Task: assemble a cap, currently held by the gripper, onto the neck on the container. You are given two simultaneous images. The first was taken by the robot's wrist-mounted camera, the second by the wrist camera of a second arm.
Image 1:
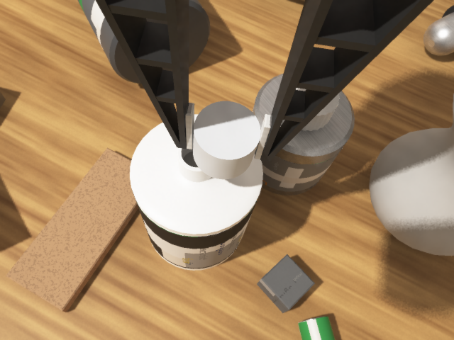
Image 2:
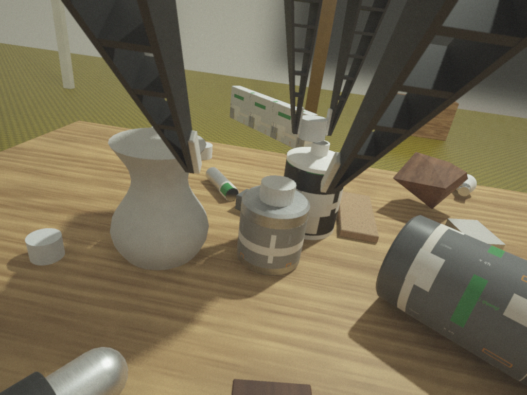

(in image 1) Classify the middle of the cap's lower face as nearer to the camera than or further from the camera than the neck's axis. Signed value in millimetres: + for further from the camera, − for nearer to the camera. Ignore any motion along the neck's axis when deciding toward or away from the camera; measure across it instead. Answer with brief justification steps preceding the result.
Image 1: lower end at (222, 152), neck at (197, 152)
Image 2: lower end at (311, 138), neck at (321, 142)
Let g be the gap along the axis, d the offset away from image 1's camera, and s the offset to the right in image 1
s ≈ 8.5 mm
In image 1 it looks 0.4 mm out along the axis: 0.48 g + 0.88 d - 0.06 s = 0.4
In image 2 it looks 1.8 mm out along the axis: 0.96 g - 0.26 d - 0.13 s = 1.8
Solving: g = 2.9 mm, d = -0.5 mm
Final answer: -0.5
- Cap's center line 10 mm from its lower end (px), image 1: (225, 137)
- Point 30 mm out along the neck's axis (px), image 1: (198, 100)
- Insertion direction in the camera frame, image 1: [-0.08, 0.44, 0.90]
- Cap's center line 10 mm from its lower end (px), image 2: (313, 125)
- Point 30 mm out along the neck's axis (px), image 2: (328, 103)
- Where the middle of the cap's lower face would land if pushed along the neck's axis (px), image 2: (310, 141)
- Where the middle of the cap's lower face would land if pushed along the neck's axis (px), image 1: (222, 156)

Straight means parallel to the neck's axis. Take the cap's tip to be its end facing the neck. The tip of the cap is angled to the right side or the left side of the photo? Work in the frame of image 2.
It is angled to the right side.

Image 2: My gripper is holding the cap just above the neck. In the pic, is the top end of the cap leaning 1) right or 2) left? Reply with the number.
2
